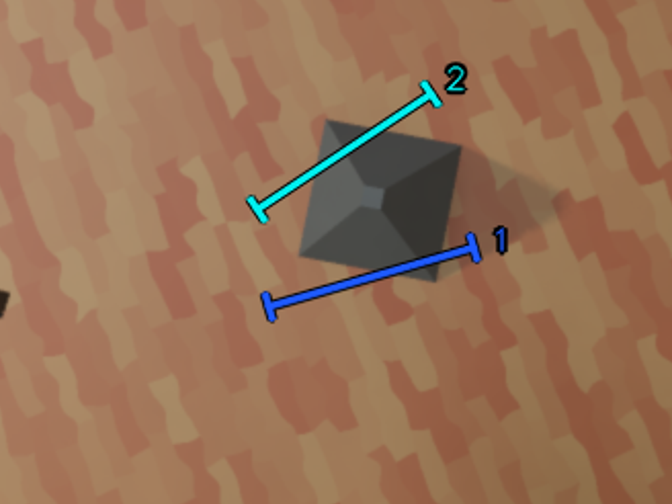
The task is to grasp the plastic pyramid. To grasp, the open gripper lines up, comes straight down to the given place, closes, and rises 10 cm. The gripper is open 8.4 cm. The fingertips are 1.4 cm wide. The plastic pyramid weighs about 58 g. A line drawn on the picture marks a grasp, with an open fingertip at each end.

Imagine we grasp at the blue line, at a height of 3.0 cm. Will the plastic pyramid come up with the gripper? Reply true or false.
false
